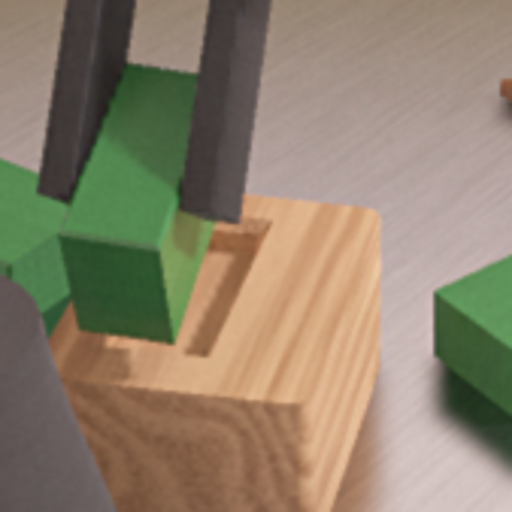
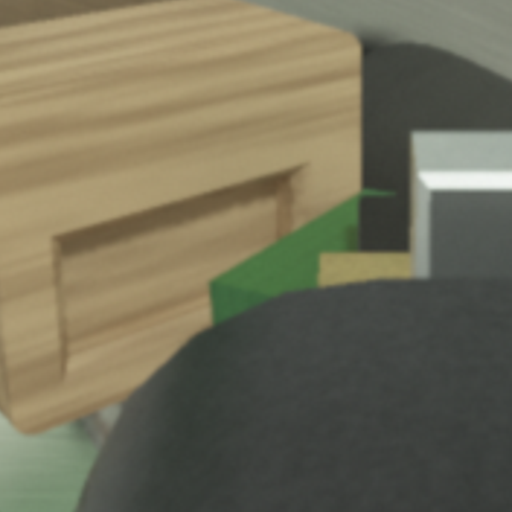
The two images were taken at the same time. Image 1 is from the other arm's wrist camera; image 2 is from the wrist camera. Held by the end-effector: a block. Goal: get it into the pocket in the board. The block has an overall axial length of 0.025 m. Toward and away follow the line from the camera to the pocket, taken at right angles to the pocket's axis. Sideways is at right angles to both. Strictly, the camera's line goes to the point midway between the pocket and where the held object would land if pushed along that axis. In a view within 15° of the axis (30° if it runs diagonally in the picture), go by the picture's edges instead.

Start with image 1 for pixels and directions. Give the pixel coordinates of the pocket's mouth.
(183, 278)

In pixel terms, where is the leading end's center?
(158, 252)

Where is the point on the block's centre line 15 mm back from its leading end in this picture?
(148, 192)

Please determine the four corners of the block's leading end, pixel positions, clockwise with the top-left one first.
(145, 166), (227, 179), (172, 344), (84, 330)

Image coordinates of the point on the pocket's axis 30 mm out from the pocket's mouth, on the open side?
(171, 118)

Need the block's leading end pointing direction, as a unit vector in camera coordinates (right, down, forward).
[-0.14, 0.62, 0.77]

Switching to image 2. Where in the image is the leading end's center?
(293, 283)

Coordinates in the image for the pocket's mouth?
(194, 266)

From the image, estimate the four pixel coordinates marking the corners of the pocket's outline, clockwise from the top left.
(67, 248), (300, 179), (301, 281), (77, 363)

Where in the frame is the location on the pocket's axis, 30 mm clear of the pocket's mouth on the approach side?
(344, 360)

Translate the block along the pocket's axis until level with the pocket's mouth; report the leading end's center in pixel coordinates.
(245, 255)

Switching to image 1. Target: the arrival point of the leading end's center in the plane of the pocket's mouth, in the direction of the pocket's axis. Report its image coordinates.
(162, 307)

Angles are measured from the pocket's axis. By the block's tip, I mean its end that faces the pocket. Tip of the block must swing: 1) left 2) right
1

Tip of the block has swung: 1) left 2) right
2

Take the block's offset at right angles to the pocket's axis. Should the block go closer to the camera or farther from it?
Farther

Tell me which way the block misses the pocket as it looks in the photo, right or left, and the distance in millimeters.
Left, 3 millimeters

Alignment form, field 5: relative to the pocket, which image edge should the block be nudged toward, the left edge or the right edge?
Right edge

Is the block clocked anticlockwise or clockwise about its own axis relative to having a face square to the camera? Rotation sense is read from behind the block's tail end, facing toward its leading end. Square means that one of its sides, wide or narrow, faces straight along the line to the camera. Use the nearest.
Clockwise

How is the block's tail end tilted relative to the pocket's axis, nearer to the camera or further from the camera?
Nearer

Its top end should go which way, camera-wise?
Away from the camera.

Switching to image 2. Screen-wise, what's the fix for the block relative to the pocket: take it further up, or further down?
Take it further down on the screen.

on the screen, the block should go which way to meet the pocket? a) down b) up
a
